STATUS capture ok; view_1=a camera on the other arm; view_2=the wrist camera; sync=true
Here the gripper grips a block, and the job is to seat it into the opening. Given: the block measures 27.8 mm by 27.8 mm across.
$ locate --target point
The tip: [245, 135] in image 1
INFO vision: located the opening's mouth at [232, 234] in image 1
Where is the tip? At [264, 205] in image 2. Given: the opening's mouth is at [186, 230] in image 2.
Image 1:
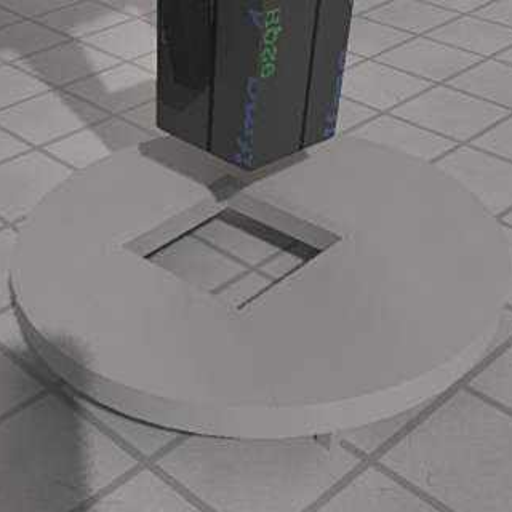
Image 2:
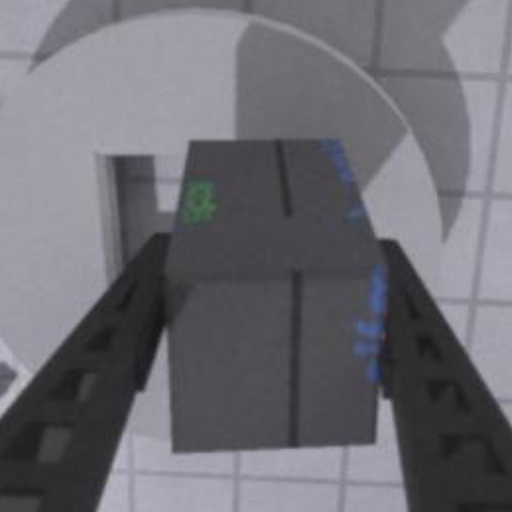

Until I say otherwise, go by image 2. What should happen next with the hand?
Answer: Tilt the block's tail end 6° left, pivoting on its tip. Shift the block 13.9 mm left and 16.1 mm farther from the camera. Then slide it straight in.
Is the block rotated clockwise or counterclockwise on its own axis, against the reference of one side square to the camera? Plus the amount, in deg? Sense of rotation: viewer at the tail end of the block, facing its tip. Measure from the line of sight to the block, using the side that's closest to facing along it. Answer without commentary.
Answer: 4° clockwise
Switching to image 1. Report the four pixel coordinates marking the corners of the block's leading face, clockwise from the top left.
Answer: [162, 130], [243, 103], [327, 139], [248, 172]
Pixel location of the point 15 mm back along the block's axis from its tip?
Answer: [250, 66]
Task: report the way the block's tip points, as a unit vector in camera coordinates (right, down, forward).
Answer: [-0.07, 0.77, 0.63]
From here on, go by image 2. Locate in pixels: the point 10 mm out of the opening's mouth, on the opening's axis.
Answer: [178, 254]
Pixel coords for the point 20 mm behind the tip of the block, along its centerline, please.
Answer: [268, 260]
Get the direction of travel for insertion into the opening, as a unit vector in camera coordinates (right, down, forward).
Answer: [0.02, -0.28, 0.96]
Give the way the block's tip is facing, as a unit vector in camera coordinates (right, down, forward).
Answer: [-0.08, -0.30, 0.95]
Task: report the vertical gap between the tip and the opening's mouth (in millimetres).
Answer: 12.2
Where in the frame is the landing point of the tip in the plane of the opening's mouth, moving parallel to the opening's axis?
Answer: [268, 179]
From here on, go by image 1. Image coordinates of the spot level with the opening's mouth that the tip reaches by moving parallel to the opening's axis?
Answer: [245, 184]
